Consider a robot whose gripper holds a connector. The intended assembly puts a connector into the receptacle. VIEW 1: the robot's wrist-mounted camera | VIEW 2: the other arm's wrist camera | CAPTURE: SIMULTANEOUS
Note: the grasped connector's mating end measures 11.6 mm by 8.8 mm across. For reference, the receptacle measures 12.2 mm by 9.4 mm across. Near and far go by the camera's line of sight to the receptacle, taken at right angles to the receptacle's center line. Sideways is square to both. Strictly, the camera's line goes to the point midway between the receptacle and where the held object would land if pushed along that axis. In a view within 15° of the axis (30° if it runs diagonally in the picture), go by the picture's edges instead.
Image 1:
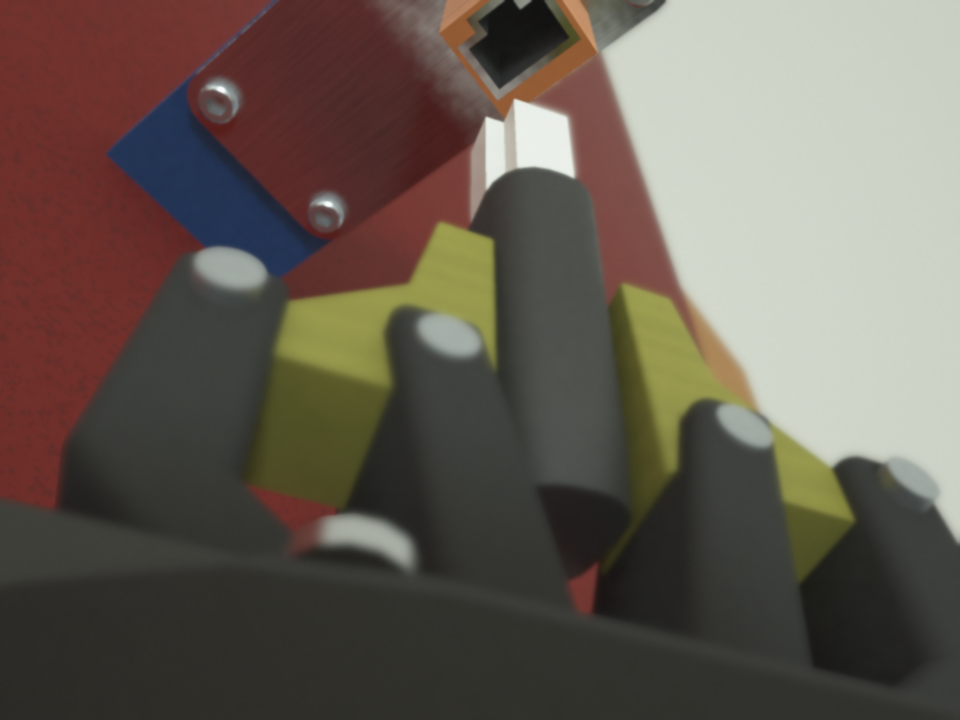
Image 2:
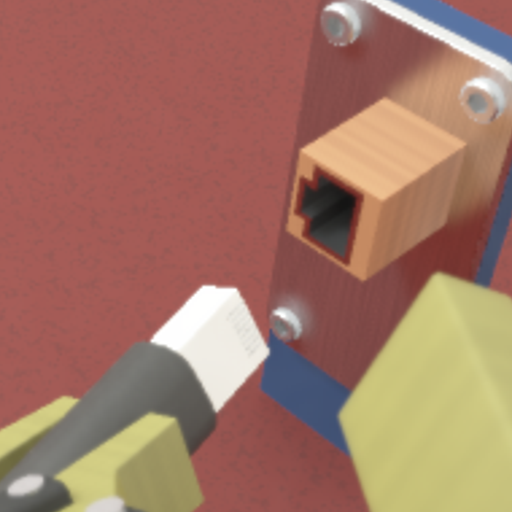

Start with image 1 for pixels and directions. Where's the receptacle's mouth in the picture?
(518, 43)
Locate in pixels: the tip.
(521, 147)
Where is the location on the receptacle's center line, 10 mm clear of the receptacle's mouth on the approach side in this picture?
(519, 66)
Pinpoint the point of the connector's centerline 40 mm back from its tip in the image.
(535, 408)
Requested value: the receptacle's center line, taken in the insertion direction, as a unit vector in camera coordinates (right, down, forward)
[0.03, -0.60, 0.80]
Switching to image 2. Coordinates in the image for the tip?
(236, 318)
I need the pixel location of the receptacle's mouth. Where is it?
(332, 216)
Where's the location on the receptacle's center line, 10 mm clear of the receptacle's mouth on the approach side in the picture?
(287, 245)
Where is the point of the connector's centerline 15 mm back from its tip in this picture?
(175, 385)
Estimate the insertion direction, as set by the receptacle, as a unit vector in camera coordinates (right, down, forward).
[0.77, -0.47, 0.43]
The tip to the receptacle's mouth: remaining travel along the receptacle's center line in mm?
24.7 mm
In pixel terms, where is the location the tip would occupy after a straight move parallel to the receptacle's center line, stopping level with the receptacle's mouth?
(349, 242)
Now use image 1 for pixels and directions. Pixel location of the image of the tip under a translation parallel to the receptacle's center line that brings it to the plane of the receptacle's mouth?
(520, 77)
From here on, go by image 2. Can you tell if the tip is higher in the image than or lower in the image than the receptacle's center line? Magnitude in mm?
Lower, 4.7 mm
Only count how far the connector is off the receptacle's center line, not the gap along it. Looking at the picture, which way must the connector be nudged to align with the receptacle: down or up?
Up
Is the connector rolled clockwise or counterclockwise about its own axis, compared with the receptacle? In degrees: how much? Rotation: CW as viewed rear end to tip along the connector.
Counterclockwise, 32°
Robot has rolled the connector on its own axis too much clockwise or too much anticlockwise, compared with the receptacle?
anticlockwise
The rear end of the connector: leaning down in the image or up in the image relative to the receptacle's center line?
Down
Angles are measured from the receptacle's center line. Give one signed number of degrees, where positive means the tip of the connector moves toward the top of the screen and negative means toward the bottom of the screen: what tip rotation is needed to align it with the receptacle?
-11
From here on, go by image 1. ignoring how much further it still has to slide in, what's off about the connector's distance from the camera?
it's too far
